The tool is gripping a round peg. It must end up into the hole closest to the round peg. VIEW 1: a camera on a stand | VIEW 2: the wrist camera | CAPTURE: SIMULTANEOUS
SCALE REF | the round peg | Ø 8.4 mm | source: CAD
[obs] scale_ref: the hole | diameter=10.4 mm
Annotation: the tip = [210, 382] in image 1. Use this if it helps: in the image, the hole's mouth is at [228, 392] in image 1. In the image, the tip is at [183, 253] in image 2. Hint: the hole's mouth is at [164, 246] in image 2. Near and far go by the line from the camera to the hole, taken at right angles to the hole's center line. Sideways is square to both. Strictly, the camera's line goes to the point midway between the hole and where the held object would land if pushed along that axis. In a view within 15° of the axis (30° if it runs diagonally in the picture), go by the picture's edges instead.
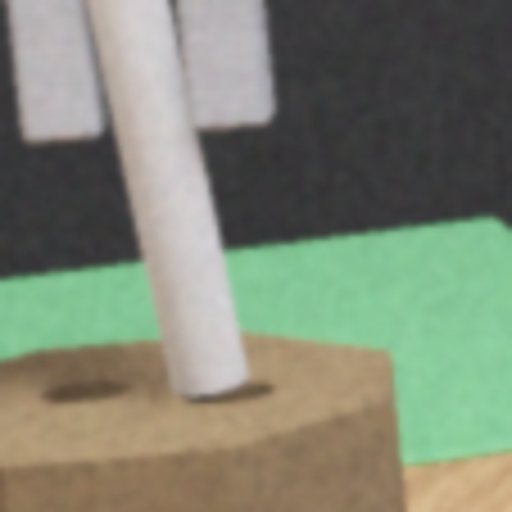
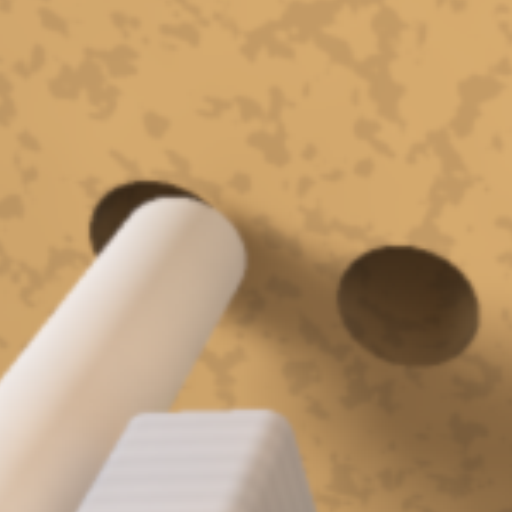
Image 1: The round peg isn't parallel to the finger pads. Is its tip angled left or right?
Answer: Right
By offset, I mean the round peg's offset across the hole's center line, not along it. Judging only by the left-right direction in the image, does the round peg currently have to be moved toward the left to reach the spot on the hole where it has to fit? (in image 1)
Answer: No
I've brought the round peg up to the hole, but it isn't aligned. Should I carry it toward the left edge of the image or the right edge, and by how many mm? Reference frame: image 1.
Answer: The right edge, 1.9 mm
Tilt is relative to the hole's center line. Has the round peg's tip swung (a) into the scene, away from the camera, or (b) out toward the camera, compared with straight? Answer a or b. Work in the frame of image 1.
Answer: a
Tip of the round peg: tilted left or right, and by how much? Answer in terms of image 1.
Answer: Right by 6°
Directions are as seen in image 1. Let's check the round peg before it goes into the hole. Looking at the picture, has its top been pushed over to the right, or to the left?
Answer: Left
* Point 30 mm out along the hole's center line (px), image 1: [199, 122]
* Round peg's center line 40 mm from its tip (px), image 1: [134, 32]
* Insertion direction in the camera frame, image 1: [0.07, 0.95, 0.29]
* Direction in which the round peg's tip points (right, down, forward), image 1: [0.16, 0.91, 0.37]
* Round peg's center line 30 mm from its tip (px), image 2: [37, 473]
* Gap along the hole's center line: 1.3 mm
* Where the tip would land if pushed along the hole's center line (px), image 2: [189, 244]
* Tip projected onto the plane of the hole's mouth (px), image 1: [211, 393]
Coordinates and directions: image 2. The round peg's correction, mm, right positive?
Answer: -1.3 mm
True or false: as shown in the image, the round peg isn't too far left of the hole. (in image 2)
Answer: True
